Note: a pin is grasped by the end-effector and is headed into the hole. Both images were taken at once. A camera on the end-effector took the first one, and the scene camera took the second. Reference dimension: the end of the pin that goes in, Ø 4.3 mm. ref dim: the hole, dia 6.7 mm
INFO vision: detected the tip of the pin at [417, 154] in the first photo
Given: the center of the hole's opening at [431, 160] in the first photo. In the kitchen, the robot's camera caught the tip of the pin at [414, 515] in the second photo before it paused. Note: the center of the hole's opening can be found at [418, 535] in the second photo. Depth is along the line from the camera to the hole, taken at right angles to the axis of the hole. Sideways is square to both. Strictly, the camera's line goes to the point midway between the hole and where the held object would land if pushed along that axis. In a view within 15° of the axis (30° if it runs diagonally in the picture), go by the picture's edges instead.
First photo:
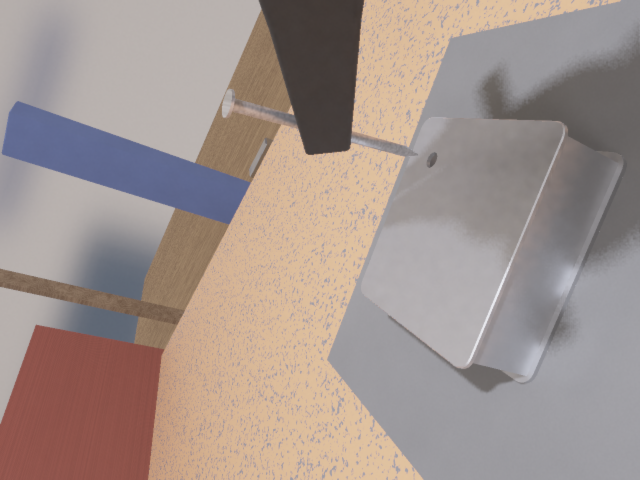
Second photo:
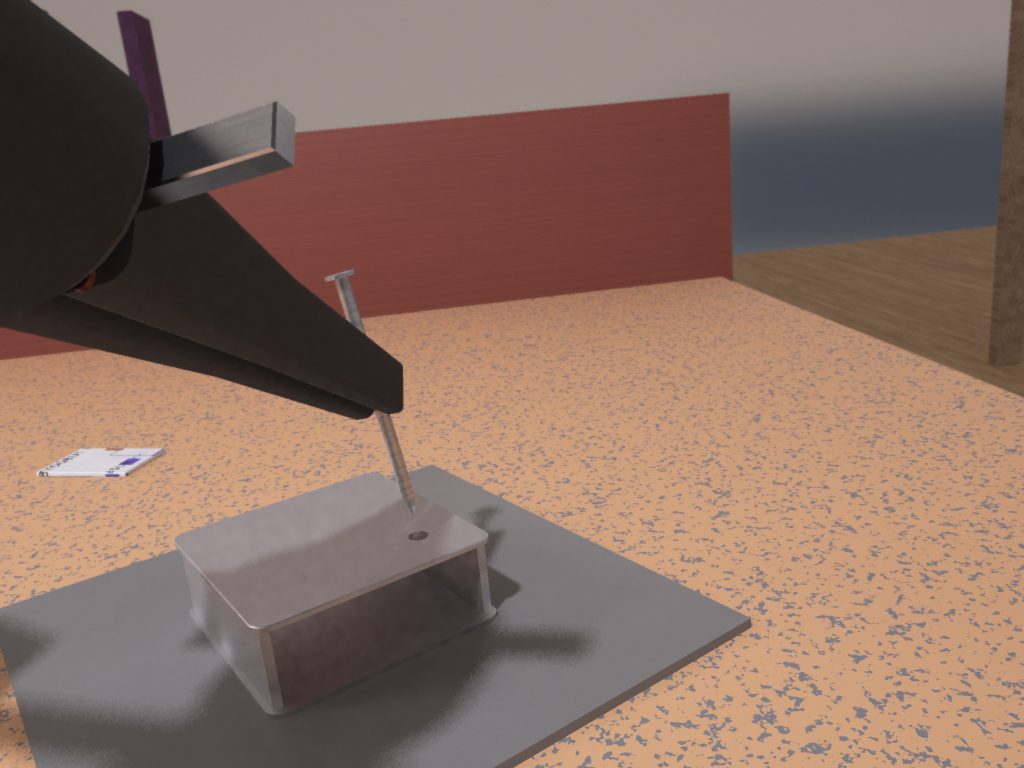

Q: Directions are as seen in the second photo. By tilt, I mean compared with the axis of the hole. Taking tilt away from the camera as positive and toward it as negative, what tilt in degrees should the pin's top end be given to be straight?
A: -3.8°
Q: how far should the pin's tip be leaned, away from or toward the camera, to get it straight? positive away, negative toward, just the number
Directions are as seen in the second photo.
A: +3.8°
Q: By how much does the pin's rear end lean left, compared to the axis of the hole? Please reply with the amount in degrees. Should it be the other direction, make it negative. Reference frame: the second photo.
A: +9.0
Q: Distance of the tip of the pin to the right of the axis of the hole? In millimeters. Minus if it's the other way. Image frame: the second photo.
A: -0.5
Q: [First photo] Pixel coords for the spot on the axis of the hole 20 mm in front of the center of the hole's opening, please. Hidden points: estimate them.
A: [391, 142]
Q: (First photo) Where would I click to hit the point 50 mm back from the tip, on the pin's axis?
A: [308, 125]
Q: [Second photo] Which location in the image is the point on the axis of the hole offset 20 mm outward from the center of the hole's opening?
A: [410, 478]
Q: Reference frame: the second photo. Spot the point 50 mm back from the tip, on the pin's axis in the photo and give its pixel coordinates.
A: [369, 368]
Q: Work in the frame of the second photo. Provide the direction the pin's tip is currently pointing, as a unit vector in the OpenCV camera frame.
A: [0.25, 0.94, 0.23]
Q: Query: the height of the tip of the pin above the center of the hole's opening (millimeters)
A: 7.3 mm
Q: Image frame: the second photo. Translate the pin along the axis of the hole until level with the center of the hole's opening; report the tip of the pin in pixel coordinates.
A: [417, 535]
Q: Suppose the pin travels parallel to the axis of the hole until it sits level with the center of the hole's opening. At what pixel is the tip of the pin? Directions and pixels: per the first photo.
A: [431, 161]
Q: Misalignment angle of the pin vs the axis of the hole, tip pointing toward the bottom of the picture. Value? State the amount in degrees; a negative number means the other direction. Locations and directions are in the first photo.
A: -6.6
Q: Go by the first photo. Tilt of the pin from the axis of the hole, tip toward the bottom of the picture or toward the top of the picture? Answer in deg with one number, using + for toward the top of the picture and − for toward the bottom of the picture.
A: +6.6
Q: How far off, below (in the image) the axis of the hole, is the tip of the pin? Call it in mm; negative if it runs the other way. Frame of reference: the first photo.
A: +0.4
